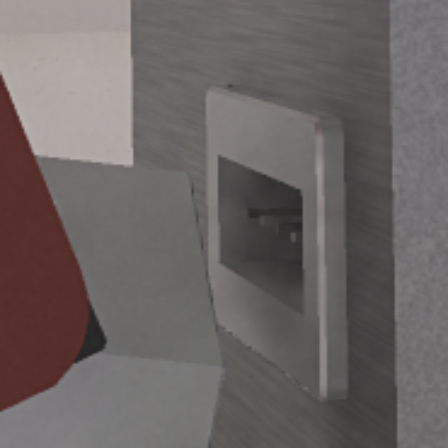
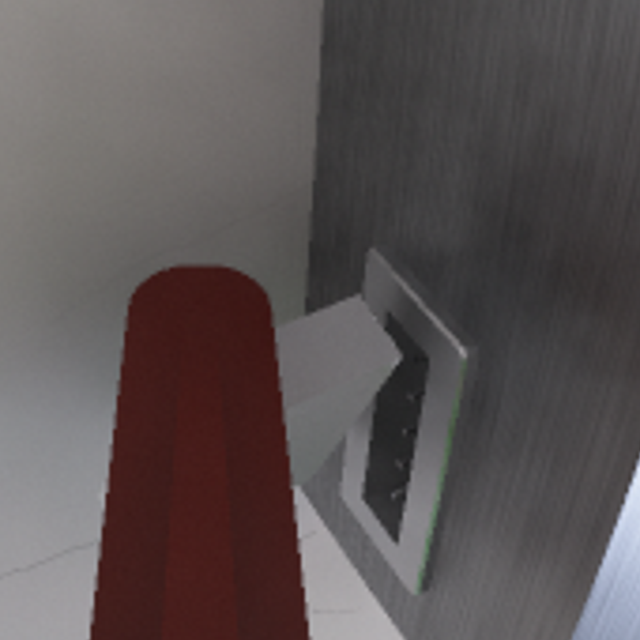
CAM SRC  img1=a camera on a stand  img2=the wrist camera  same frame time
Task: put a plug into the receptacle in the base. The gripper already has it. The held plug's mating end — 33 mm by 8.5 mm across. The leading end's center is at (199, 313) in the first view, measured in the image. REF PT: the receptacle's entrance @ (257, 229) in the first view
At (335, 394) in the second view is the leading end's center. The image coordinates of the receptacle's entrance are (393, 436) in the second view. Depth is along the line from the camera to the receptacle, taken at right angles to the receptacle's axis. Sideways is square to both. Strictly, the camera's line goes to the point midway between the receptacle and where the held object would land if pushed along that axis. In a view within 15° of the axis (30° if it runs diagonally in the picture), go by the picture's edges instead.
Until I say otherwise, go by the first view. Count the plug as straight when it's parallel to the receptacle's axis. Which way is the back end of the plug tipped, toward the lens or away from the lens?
Away from the lens
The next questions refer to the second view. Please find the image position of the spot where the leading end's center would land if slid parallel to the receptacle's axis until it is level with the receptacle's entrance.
(366, 383)
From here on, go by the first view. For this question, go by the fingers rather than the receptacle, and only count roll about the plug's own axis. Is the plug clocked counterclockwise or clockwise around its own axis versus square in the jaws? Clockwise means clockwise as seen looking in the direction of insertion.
Clockwise
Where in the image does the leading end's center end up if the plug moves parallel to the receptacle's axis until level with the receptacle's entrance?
(251, 310)
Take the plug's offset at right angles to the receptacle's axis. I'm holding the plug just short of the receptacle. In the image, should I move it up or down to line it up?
up
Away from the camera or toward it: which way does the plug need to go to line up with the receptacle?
toward
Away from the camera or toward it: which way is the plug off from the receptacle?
away
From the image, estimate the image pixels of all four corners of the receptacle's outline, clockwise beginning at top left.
(217, 154), (301, 190), (304, 316), (219, 262)
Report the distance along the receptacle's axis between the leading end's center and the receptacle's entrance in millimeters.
4 mm
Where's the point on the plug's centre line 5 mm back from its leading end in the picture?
(134, 306)
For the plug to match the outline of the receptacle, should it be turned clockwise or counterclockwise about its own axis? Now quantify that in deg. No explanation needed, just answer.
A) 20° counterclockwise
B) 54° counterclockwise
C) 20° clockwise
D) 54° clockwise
A
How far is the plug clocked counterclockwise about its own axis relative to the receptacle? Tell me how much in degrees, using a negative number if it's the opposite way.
-20
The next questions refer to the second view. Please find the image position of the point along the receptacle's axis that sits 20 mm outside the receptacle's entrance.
(231, 493)
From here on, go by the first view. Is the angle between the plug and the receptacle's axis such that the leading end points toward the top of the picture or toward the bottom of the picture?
Down
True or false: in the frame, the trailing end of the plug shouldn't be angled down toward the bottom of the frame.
False
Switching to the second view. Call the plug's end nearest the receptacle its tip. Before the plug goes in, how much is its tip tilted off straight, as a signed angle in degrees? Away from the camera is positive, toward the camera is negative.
+7°
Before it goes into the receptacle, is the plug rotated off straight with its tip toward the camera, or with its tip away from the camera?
It's rotated with its tip away from the camera.
